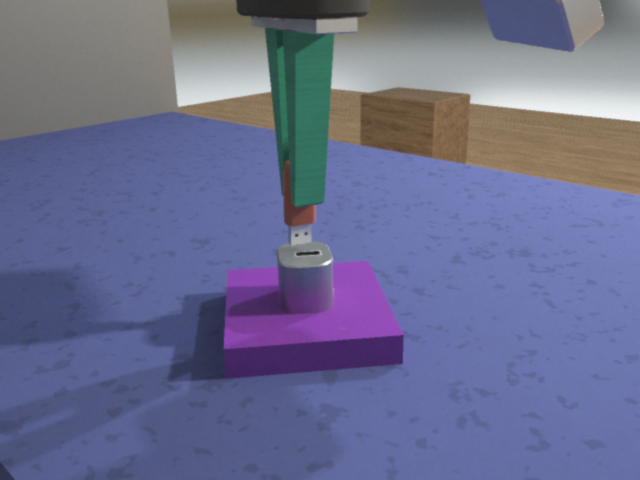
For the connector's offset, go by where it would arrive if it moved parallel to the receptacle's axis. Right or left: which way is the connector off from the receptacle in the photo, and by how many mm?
Left, 4 mm
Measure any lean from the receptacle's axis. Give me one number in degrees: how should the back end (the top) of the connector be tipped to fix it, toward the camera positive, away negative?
-5°
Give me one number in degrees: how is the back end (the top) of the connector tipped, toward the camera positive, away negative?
+5°
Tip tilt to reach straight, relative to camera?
5° toward the camera.
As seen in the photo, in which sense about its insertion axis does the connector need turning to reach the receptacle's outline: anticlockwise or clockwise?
clockwise
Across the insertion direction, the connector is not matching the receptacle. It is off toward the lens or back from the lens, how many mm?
Back from the lens, 6 mm.
